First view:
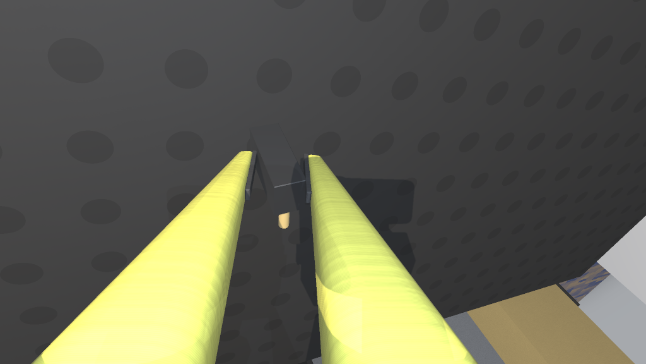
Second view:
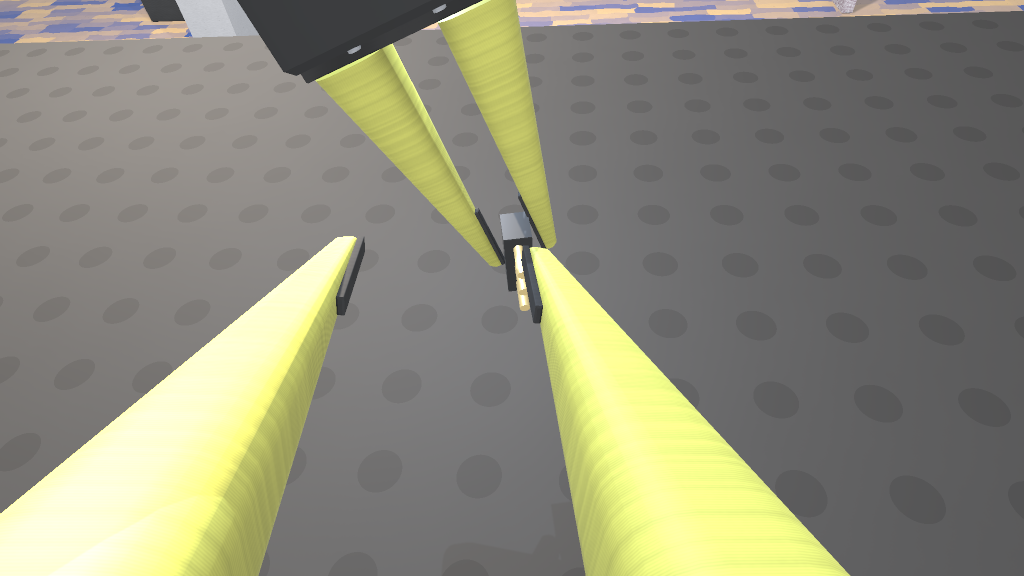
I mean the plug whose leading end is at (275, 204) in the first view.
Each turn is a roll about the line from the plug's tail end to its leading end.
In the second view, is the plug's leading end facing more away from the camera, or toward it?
Toward

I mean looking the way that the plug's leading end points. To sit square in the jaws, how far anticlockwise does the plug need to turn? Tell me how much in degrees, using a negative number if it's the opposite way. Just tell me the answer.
-19

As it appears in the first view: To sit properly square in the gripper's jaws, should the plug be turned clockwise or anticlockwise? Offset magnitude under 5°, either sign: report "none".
Clockwise

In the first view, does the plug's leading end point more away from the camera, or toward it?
Away
